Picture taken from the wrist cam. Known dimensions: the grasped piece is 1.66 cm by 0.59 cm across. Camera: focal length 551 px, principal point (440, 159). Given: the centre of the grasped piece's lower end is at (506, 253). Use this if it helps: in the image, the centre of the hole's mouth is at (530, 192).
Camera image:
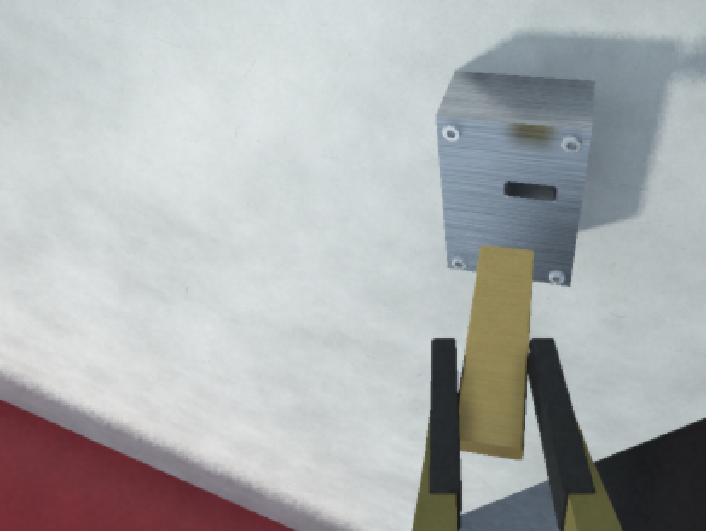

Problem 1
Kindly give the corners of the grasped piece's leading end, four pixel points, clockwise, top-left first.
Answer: (480, 244), (534, 250), (532, 263), (480, 257)
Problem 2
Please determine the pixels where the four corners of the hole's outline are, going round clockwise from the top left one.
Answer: (505, 181), (556, 187), (555, 202), (505, 196)
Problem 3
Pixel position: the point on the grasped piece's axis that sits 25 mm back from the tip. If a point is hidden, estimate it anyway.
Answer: (499, 322)
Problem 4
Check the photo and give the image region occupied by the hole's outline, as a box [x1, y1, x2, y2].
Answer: [505, 181, 556, 202]
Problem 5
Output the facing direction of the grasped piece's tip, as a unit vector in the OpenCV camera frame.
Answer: [0.17, -0.63, 0.76]
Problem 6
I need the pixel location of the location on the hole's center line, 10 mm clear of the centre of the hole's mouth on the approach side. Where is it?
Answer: (527, 212)
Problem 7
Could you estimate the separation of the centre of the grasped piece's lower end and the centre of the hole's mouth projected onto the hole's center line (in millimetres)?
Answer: 30.2
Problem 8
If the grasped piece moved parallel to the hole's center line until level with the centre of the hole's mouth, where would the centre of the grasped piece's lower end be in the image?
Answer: (519, 189)
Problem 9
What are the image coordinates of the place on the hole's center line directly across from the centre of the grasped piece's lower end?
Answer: (519, 257)
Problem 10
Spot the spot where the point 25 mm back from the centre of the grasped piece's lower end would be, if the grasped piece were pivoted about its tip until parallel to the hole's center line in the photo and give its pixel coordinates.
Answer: (493, 321)
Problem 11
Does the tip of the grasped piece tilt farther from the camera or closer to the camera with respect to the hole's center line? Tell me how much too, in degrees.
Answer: 0.4 degrees farther
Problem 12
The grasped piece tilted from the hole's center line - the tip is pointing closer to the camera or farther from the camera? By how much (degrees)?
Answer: 0.4 degrees farther
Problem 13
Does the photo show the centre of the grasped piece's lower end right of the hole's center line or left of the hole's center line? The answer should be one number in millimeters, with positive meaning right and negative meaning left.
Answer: -4.0
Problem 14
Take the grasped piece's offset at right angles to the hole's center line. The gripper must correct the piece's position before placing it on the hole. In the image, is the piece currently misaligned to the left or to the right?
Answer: To the left
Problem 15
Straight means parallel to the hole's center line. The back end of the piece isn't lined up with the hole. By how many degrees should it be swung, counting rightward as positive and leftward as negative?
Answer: -4.1°
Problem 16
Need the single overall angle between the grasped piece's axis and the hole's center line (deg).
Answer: 4.2
